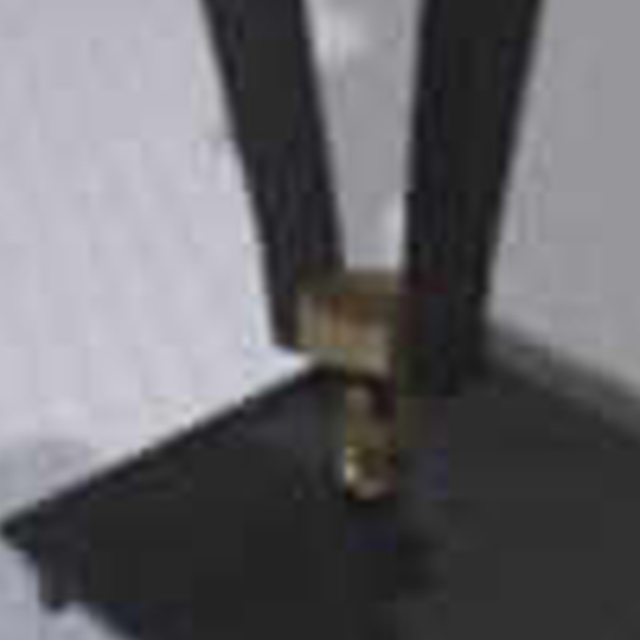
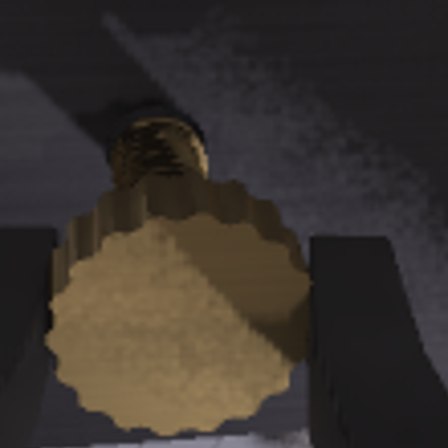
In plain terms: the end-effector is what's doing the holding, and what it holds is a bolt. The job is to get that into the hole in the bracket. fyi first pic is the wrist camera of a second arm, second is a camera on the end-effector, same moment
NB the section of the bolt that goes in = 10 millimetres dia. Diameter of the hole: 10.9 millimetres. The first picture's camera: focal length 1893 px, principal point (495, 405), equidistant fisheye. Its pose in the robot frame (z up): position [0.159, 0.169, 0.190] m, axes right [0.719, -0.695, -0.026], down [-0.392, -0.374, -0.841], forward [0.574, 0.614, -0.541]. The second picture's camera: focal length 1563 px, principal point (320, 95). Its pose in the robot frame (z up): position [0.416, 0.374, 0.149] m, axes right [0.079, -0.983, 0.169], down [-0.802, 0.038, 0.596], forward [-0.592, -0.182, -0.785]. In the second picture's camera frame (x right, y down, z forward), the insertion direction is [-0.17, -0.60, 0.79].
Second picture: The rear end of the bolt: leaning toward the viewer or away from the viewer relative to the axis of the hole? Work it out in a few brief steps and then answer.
If it were straight, the bolt would be seen about 39° from end-on
It's seen about 30° from end-on
Its rear end leans 39 - 30 = 9° toward the viewer, so its tip points away from the viewer
Answer: toward

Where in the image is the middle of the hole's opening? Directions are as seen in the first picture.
(367, 493)

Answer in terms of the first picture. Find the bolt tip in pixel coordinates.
(371, 478)

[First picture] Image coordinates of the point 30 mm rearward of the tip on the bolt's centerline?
(381, 303)

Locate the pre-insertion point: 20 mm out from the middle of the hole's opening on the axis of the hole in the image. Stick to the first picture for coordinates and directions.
(359, 387)

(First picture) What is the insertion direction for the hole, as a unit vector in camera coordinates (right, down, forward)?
[0.03, 0.84, 0.54]

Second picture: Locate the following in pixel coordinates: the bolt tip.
(157, 155)

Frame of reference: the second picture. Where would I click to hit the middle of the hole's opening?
(154, 147)

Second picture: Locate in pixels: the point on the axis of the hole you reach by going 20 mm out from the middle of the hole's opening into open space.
(172, 274)

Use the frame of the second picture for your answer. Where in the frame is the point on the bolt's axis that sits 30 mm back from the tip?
(182, 321)

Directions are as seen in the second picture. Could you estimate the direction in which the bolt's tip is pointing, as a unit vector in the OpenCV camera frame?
[-0.17, -0.46, 0.87]

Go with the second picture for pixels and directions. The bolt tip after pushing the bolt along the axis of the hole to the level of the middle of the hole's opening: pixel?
(155, 140)

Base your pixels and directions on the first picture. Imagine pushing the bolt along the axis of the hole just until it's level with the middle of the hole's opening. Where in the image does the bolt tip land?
(372, 491)
